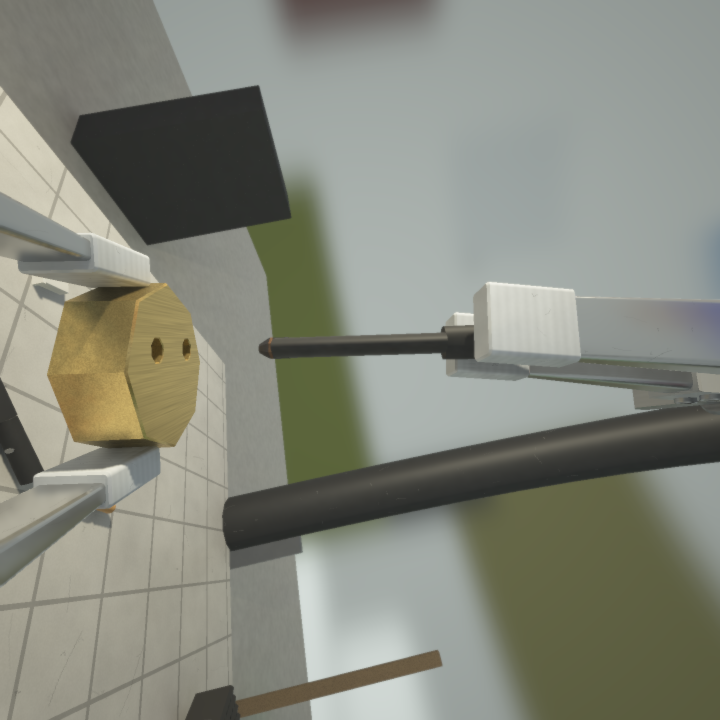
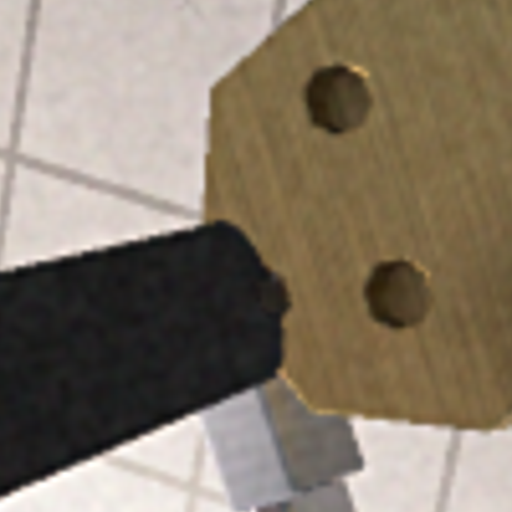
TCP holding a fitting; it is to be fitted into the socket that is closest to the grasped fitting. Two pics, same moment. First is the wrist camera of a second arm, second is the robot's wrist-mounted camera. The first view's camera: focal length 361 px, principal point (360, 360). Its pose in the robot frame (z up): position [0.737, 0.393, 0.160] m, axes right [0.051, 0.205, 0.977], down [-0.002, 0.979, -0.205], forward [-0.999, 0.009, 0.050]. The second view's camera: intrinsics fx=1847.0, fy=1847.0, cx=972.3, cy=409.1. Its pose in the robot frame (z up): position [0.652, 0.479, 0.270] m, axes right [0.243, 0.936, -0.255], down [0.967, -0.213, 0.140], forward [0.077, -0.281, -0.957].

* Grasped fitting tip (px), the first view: (260, 348)

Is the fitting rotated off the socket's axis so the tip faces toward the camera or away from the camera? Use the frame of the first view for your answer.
Away

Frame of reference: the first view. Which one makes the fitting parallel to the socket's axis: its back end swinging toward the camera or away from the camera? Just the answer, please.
Away
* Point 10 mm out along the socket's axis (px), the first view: (198, 349)
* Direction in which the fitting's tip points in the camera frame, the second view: [0.06, -0.20, 0.98]
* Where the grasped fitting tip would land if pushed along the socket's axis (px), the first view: (157, 351)
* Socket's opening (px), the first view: (157, 350)
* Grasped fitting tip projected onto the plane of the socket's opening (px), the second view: (399, 292)
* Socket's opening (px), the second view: (397, 293)
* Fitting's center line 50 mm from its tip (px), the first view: (452, 342)

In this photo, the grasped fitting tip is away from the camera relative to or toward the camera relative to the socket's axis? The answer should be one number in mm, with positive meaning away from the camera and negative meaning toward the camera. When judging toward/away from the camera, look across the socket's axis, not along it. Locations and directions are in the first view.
0.0

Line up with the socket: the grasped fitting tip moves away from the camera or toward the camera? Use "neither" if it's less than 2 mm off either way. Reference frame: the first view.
neither
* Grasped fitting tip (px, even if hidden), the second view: (271, 292)

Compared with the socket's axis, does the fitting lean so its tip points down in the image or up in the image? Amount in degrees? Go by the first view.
0°
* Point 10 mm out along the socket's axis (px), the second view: (351, 294)
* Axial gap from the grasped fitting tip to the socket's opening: 25.7 mm
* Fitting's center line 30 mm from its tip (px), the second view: (73, 358)

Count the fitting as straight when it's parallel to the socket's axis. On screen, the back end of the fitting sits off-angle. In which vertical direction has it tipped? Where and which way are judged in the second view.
Down

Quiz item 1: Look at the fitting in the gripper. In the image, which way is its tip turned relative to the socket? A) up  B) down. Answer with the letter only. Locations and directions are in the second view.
A
